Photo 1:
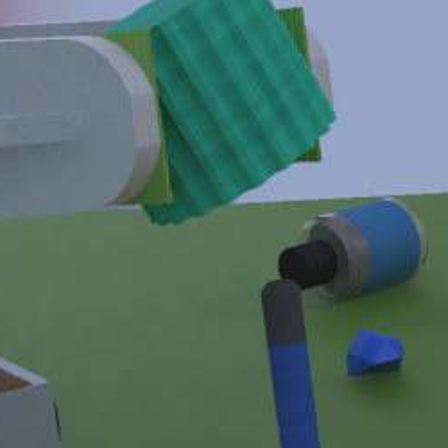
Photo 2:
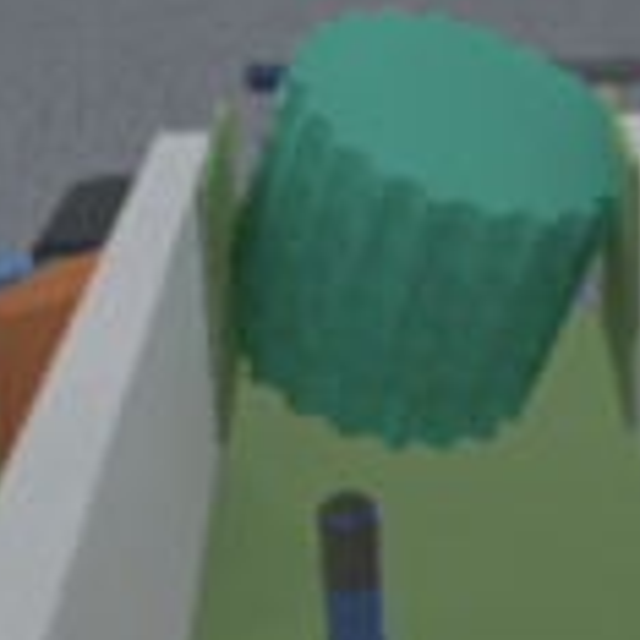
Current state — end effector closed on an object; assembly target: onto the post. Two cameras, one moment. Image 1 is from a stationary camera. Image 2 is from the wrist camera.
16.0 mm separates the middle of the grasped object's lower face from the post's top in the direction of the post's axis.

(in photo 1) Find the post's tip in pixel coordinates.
(279, 281)
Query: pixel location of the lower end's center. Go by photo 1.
(243, 166)
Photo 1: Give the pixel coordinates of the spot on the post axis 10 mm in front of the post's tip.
(269, 207)
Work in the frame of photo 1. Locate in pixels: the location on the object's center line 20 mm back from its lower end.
(163, 34)
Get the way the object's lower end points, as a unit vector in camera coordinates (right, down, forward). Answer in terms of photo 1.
[0.50, 0.83, 0.26]
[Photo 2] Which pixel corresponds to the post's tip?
(347, 498)
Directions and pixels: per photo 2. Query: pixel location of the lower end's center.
(375, 334)
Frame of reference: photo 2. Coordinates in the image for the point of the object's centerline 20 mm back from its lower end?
(452, 139)
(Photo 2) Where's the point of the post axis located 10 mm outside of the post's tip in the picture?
(341, 395)
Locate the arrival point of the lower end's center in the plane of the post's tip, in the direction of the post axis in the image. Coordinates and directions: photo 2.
(383, 503)
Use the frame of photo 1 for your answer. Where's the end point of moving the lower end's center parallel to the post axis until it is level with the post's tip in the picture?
(259, 286)
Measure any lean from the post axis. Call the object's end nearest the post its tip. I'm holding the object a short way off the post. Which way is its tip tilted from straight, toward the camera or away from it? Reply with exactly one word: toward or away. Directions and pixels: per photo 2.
away
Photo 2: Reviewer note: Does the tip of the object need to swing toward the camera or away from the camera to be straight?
The tip needs to swing 15° toward the camera.
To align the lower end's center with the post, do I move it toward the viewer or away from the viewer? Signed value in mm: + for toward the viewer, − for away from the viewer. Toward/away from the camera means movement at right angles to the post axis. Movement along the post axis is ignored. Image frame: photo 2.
-1.1
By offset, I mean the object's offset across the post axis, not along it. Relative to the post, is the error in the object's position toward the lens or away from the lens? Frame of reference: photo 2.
Toward the lens
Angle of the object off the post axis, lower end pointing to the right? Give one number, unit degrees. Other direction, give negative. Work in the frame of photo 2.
-19
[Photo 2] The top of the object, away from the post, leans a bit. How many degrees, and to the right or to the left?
19° to the right
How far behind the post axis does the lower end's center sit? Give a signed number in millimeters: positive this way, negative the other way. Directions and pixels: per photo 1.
-1.8
